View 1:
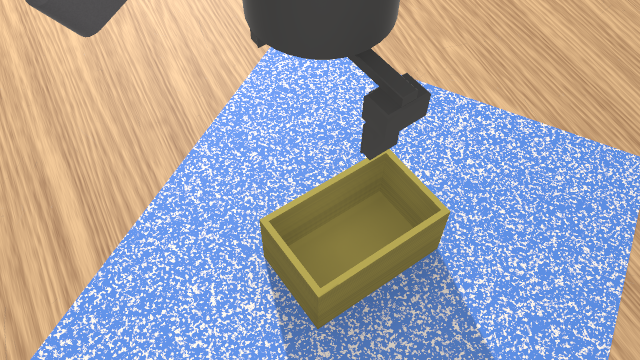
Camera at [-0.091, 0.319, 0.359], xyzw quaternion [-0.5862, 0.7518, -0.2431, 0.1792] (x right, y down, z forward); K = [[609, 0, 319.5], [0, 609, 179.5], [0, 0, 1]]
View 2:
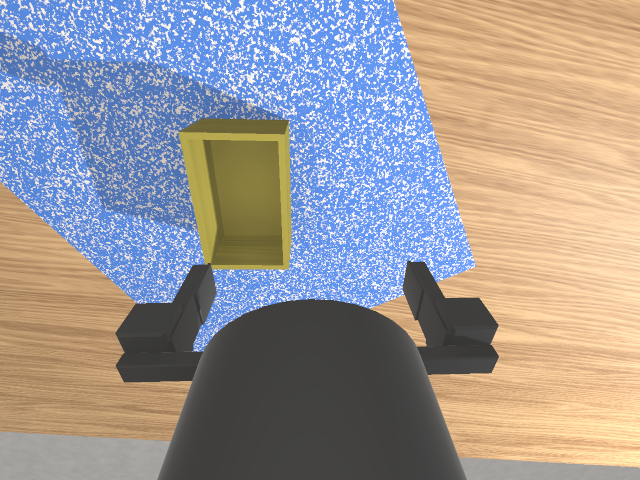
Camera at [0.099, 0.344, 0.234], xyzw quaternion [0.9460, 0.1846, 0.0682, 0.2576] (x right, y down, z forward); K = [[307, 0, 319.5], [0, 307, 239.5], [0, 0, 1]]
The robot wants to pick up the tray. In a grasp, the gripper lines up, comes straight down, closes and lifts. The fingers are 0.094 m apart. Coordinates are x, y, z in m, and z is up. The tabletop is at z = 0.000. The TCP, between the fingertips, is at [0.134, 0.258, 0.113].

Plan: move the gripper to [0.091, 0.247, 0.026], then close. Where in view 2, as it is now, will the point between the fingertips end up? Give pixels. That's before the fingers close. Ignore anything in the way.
[247, 196]

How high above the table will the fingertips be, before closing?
0.026 m

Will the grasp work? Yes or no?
Yes

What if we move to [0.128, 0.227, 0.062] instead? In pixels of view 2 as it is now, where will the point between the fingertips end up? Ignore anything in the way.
[285, 261]

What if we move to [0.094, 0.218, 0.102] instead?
[216, 296]

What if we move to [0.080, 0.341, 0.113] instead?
[249, 40]

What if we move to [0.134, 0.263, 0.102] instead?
[313, 256]

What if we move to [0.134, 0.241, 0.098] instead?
[299, 282]

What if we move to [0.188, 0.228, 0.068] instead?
[365, 290]

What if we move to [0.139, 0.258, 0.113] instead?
[319, 279]

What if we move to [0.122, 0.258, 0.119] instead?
[285, 276]
